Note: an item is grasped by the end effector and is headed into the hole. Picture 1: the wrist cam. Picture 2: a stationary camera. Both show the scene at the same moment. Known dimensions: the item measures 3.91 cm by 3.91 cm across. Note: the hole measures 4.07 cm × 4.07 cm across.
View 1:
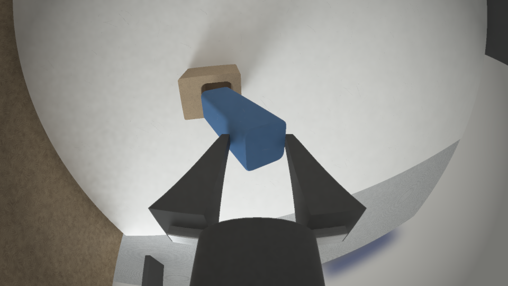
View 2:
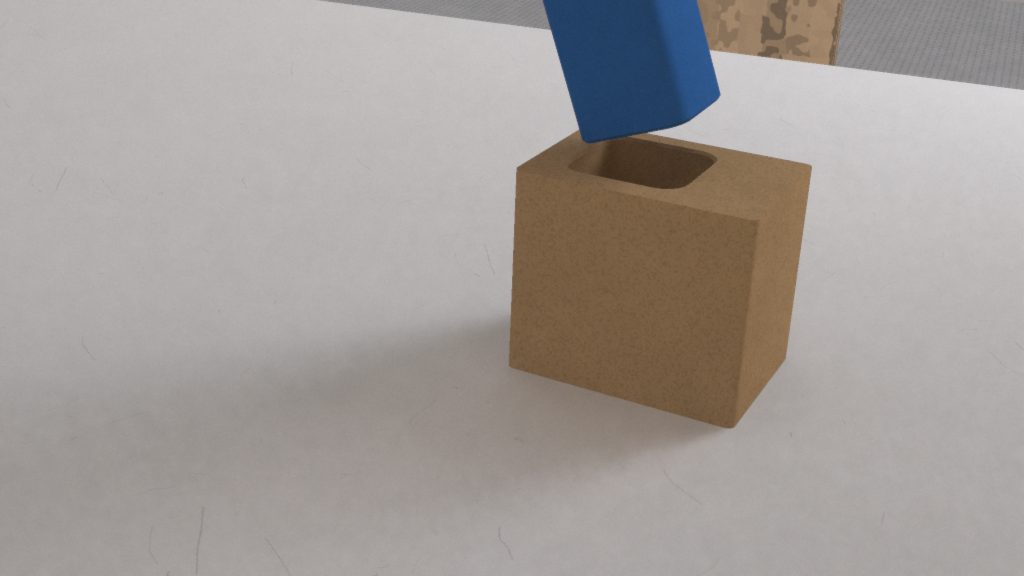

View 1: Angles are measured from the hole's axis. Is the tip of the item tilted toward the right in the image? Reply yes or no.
no

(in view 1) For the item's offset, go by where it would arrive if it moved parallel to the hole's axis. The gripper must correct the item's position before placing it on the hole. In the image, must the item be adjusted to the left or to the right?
To the right

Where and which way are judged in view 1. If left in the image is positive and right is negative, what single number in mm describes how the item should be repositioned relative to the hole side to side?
-1 mm

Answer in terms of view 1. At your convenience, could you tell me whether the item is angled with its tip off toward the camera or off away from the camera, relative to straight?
Away

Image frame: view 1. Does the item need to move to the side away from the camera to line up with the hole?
No

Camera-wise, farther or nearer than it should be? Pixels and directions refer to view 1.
Farther
